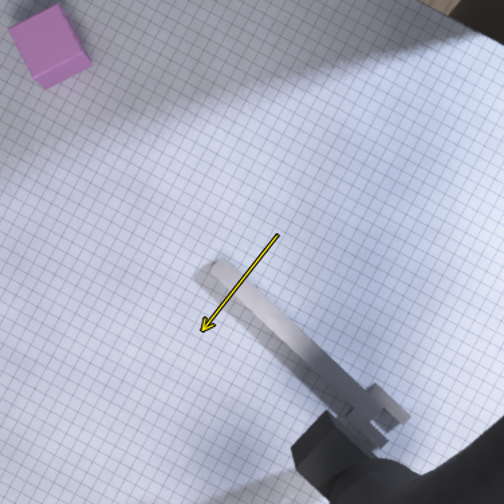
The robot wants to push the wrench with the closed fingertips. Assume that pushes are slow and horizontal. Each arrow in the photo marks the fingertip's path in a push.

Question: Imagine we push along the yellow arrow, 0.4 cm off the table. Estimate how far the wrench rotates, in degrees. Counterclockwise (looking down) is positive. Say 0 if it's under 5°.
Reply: 28
